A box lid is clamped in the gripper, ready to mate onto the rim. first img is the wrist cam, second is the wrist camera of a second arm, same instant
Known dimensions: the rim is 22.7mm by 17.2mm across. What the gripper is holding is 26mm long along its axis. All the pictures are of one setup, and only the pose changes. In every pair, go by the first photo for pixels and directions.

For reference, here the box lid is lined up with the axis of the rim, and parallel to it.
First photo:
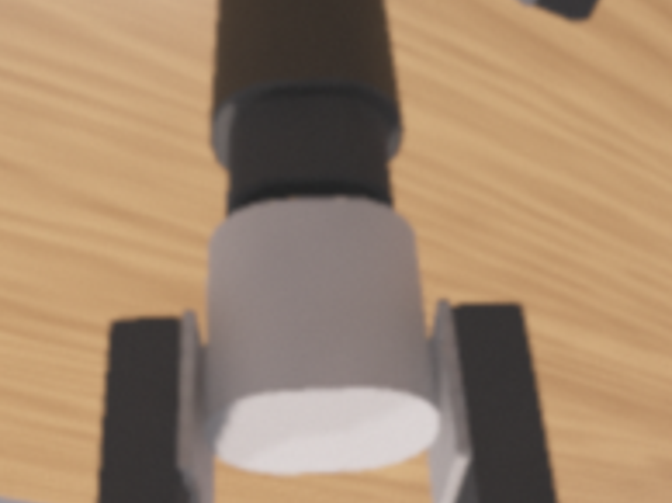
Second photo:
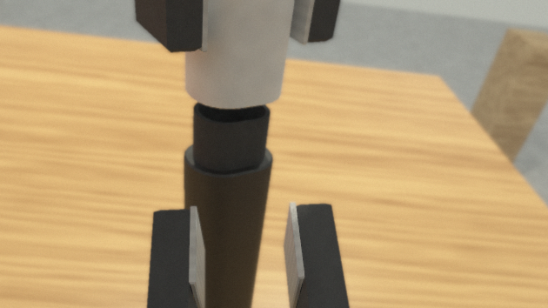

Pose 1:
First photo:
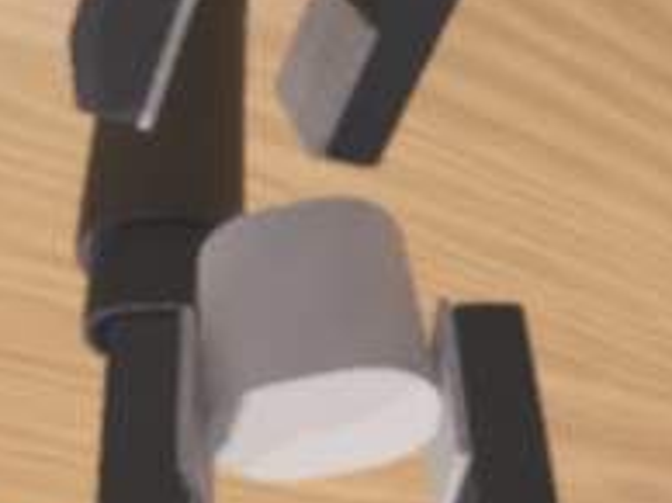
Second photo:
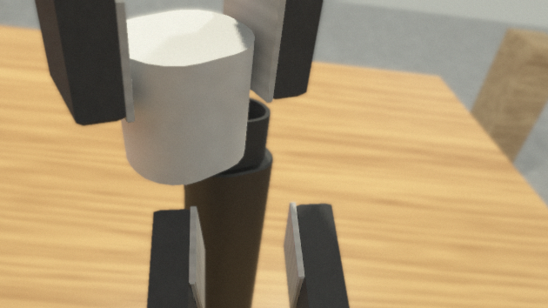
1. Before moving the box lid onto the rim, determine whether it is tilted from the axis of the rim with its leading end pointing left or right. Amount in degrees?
Left, 3°
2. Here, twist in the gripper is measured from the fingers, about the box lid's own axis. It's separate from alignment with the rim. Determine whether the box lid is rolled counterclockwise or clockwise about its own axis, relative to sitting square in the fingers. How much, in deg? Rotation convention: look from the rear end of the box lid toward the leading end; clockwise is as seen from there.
Counterclockwise, 10°
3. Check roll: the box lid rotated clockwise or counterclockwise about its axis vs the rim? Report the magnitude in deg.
Counterclockwise, 10°
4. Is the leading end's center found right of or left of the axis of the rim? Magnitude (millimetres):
Right, 20.9 mm
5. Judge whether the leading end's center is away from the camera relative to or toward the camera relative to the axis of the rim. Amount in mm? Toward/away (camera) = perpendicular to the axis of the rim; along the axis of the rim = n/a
Toward, 24.4 mm
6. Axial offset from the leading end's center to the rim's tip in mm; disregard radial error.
2.9 mm
